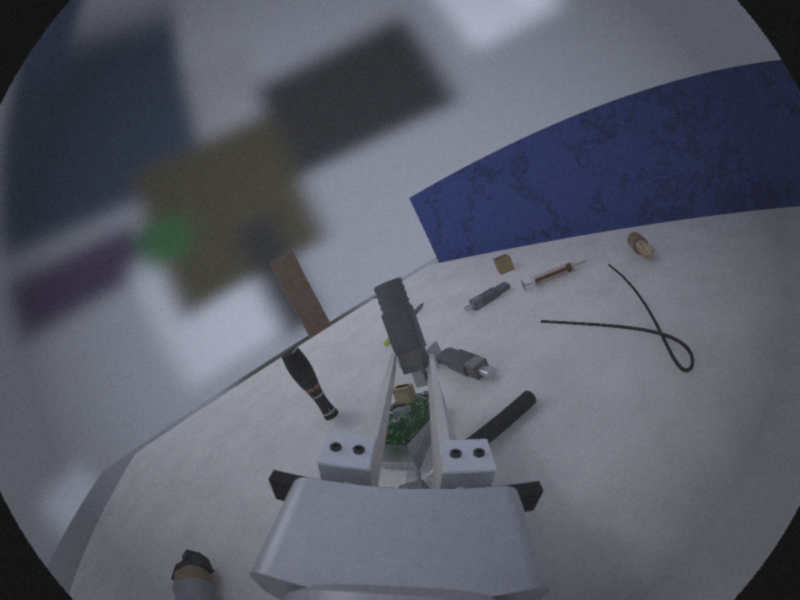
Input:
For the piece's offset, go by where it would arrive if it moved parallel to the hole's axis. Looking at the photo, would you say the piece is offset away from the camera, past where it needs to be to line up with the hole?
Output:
No
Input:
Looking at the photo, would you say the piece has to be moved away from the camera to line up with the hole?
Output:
Yes
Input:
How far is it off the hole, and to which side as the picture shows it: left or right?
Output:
14.9 mm to the right
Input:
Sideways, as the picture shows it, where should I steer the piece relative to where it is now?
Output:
Further left
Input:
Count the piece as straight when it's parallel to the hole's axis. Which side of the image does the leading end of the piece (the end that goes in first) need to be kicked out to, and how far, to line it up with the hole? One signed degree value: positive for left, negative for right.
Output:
2.4°
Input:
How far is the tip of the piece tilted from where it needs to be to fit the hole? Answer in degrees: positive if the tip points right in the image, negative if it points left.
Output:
+2.4°
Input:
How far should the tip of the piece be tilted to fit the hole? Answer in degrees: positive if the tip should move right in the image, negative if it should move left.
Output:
-2.4°
